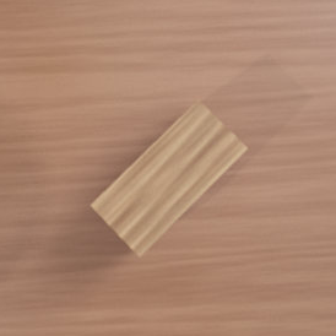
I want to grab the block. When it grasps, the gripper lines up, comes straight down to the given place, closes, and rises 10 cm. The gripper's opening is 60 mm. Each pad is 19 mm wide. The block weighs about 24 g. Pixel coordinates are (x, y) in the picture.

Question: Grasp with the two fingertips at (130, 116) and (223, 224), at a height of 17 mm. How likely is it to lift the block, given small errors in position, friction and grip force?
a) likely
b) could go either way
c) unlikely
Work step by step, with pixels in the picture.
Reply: Way in: clear.
The fingers overlap it by 5 mm from their tips.
Width at the pads: 29 mm
Once gripped, the pads press on it head-on.
Weight: about 24 g
Center of mass: (167, 177), 5 mm horizontally from the middle of where it's gripped
The pads can hold that.
Answer: a
